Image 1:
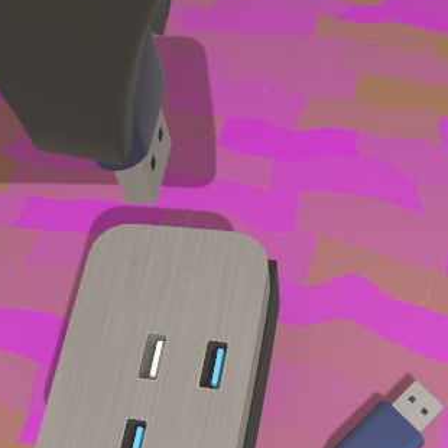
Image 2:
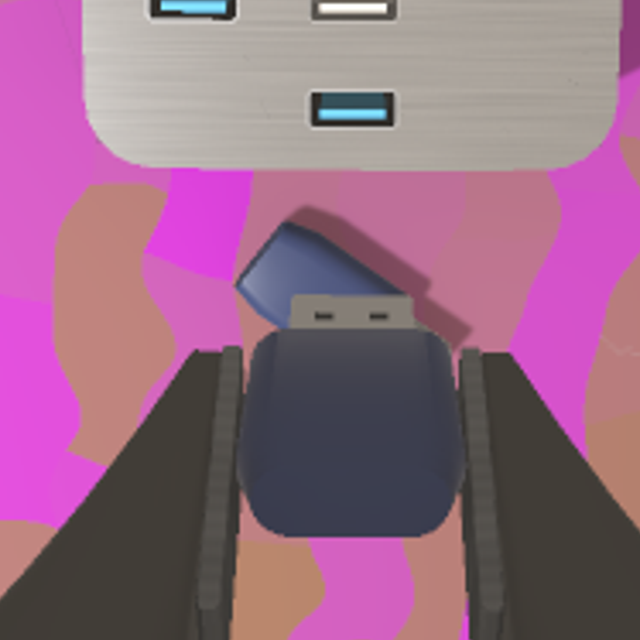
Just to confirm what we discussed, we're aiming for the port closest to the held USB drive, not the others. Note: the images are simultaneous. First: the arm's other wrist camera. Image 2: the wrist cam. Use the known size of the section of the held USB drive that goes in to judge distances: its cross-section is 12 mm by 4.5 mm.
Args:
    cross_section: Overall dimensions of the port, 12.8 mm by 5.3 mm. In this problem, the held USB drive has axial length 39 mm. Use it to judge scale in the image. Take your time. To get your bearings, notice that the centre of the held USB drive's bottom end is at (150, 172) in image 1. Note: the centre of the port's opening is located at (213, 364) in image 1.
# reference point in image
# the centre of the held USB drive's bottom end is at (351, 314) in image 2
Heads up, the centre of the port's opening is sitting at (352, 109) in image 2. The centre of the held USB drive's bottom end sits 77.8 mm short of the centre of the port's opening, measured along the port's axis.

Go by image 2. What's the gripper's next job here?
It's lined up and straight, so slide it straight in.
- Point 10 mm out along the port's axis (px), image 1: (208, 349)
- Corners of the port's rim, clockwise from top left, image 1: (208, 340), (228, 342), (219, 389), (198, 386)
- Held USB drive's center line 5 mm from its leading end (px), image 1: (142, 151)
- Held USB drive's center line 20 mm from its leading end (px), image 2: (351, 400)
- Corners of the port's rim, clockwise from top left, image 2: (309, 92), (395, 92), (395, 126), (309, 126)
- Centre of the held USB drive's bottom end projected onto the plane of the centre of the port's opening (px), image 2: (352, 110)
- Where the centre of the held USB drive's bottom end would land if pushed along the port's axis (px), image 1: (214, 364)
